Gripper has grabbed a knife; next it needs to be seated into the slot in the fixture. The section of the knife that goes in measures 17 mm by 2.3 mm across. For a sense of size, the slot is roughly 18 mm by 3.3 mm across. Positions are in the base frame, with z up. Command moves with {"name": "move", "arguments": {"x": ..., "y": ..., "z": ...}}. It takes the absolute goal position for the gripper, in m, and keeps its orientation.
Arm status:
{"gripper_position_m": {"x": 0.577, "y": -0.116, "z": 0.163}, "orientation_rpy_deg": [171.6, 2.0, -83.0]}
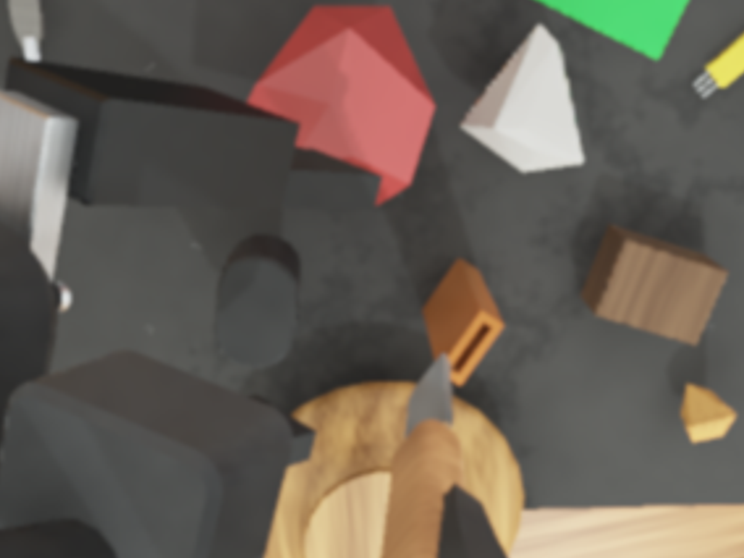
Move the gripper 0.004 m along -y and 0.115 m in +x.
{"name": "move", "arguments": {"x": 0.692, "y": -0.120, "z": 0.163}}
